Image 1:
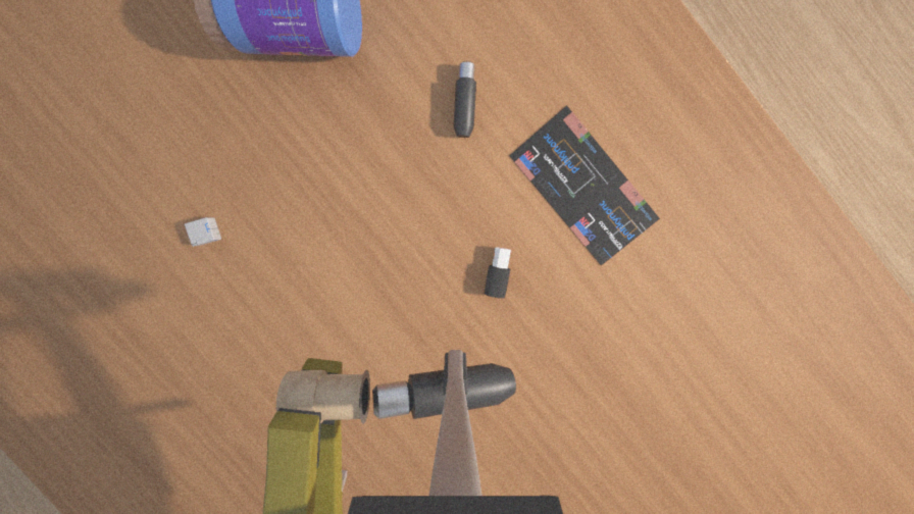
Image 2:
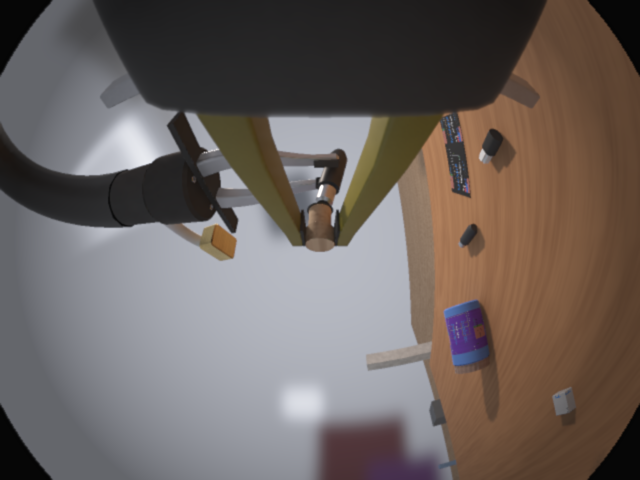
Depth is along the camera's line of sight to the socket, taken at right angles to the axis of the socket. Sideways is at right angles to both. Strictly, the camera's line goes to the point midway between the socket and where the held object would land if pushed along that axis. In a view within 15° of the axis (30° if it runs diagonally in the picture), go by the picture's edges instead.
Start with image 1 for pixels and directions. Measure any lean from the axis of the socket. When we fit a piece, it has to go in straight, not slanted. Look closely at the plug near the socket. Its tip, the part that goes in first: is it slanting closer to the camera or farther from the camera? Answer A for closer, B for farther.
A
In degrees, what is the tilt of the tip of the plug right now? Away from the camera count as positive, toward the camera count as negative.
-12°
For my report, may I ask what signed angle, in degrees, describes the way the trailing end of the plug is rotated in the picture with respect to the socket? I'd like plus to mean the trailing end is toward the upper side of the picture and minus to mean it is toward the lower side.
+7°
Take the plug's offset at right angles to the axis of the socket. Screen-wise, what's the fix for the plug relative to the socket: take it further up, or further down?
Take it further up on the screen.
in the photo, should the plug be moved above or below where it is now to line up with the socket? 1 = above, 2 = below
1
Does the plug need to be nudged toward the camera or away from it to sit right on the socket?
Toward it
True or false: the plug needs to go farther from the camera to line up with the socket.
False
